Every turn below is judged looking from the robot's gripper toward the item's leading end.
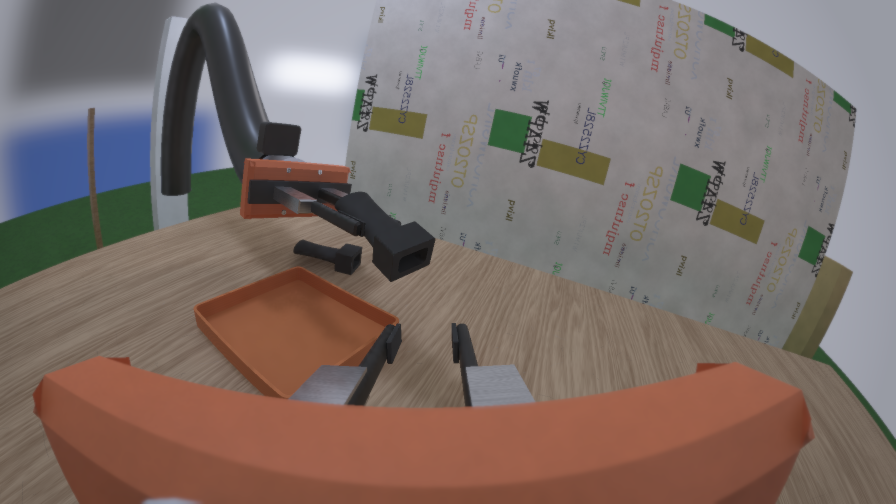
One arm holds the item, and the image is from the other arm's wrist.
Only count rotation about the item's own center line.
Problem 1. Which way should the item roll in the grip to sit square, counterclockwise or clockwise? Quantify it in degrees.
16.9° counterclockwise
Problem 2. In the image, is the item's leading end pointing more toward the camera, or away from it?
toward
